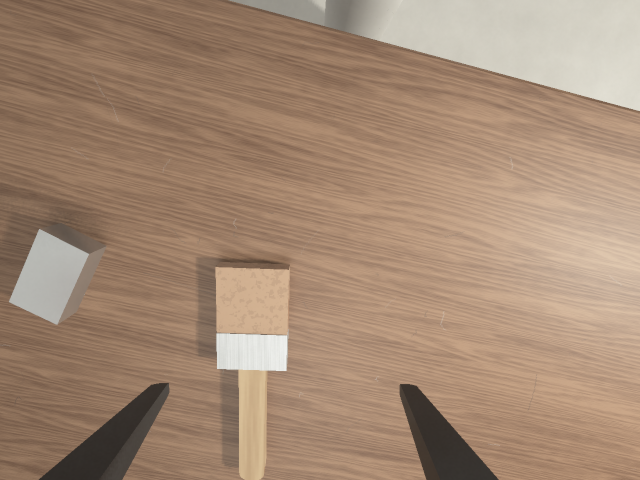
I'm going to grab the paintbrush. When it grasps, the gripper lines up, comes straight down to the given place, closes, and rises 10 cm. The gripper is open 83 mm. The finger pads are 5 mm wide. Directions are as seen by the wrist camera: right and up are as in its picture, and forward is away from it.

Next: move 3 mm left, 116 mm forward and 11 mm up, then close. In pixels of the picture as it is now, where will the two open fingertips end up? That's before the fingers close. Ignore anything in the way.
(234, 303) and (359, 304)

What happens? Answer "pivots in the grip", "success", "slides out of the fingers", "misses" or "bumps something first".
bumps something first
